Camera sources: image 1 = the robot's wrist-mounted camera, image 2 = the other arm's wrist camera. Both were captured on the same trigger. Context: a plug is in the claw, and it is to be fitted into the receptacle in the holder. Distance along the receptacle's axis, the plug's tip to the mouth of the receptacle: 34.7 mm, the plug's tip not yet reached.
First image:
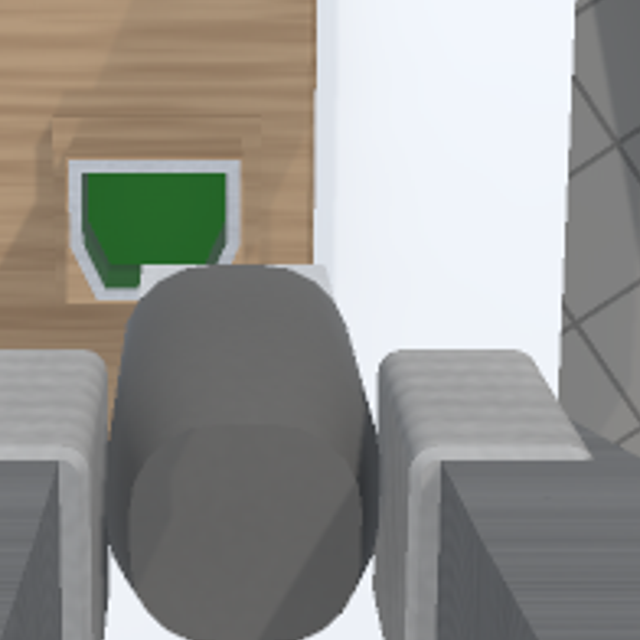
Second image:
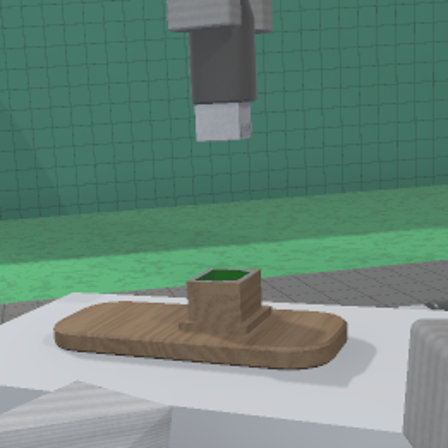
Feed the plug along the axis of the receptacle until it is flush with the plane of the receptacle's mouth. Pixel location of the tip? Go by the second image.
(232, 270)
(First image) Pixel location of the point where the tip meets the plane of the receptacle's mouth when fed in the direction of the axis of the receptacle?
(224, 228)
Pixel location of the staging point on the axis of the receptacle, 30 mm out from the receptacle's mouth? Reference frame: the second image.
(218, 159)
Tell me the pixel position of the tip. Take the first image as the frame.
(233, 333)
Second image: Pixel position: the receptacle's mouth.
(224, 275)
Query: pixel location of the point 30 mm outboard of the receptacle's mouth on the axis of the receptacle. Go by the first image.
(145, 318)
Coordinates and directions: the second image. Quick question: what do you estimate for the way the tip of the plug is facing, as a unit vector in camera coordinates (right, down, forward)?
[0.06, 0.98, 0.18]
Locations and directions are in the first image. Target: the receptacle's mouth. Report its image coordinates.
(154, 230)
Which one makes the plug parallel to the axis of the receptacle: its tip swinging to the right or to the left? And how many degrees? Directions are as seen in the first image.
0°
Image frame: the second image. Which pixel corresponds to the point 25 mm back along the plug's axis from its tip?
(221, 40)
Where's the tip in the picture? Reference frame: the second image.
(225, 139)
